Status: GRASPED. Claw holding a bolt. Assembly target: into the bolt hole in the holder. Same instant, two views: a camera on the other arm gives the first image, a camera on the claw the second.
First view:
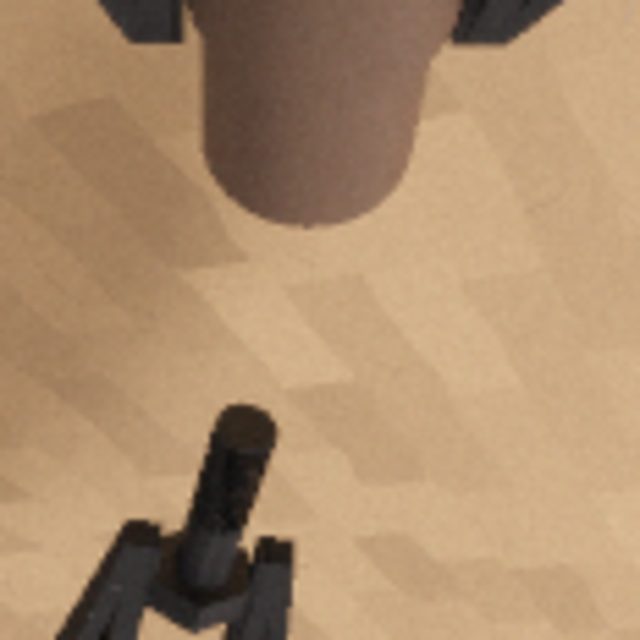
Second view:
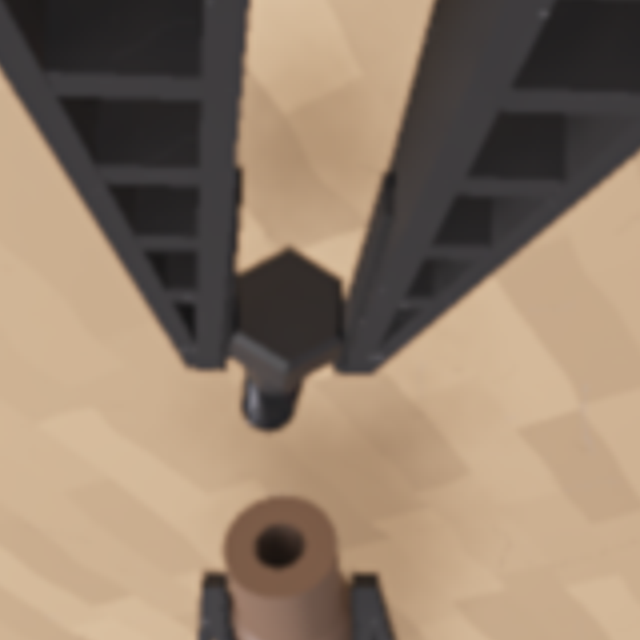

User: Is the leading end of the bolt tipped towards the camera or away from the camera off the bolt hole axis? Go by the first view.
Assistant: Away
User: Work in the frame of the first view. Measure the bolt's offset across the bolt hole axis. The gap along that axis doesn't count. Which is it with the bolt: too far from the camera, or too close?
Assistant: Too close to the camera, 7.1 mm.
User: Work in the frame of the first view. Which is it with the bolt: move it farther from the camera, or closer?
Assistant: Move it farther from the camera, 7.1 mm.
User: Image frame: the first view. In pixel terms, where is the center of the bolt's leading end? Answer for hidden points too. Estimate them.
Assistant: (247, 426)
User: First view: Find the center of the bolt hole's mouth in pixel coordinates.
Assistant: (307, 135)
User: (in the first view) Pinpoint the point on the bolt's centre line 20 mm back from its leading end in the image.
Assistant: (215, 525)
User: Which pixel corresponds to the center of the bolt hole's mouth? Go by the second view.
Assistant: (279, 546)
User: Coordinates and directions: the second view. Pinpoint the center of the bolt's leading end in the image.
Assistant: (268, 405)
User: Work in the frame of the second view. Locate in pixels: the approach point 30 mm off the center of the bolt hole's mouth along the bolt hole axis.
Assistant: (260, 452)
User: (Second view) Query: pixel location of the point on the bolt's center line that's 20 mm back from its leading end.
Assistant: (278, 355)
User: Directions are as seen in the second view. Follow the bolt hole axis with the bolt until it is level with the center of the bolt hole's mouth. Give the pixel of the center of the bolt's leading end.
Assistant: (300, 581)
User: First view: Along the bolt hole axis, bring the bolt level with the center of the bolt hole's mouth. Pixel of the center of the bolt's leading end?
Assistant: (263, 197)
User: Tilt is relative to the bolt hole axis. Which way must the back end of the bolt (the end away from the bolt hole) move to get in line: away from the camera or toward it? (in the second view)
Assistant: Away from the camera
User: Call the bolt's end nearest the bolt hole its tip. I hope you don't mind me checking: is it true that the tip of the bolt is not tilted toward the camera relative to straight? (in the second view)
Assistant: Yes
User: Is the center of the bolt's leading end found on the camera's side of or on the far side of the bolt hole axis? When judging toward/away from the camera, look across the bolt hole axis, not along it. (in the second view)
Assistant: Camera's side
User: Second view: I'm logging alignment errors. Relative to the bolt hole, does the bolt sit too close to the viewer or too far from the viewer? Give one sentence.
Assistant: It sits too close to the viewer.
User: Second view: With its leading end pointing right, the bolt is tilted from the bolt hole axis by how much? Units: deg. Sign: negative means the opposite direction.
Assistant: -6
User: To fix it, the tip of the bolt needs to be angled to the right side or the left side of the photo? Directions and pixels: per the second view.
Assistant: It needs to be angled to the right side.
